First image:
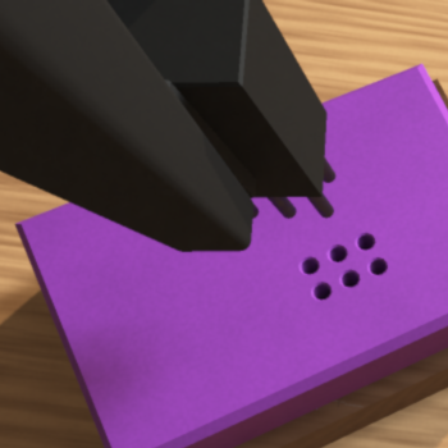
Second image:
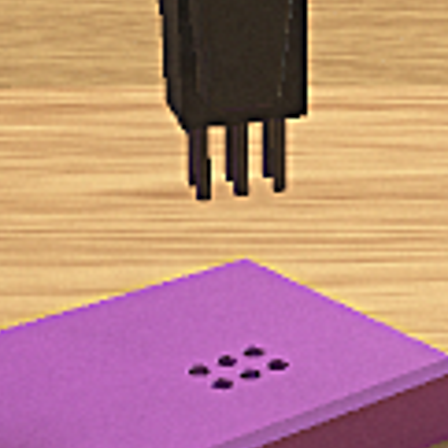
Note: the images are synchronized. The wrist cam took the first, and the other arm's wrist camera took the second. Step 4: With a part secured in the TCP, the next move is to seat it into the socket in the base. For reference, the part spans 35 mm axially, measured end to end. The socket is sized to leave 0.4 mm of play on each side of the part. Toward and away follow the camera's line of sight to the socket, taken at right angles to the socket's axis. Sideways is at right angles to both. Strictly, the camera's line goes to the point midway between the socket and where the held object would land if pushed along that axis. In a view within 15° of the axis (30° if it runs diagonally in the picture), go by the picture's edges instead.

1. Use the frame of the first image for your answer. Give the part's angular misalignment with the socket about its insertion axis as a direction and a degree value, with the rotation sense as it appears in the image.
clockwise 27 deg

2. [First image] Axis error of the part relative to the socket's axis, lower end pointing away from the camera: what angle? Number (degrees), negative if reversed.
0

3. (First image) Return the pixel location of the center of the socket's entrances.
[343, 266]

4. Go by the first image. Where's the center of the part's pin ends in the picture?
[290, 194]

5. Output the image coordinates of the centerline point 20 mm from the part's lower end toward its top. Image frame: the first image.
[226, 115]

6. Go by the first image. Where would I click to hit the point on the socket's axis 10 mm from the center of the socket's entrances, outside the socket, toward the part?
[330, 241]

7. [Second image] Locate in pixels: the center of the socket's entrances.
[237, 367]

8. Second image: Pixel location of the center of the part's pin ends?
[237, 186]

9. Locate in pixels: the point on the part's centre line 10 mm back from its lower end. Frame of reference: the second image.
[235, 115]

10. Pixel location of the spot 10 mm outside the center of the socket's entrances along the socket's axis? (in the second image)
[240, 303]

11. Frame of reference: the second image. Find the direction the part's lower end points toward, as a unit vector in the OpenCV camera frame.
[0.05, 0.86, 0.50]

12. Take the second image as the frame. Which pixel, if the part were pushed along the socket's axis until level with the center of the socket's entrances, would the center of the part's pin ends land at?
[228, 371]

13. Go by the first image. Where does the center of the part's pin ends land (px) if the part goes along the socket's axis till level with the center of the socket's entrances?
[334, 271]

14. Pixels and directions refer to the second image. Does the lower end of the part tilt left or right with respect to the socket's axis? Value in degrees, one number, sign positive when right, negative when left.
4

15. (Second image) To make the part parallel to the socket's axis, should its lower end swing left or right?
left
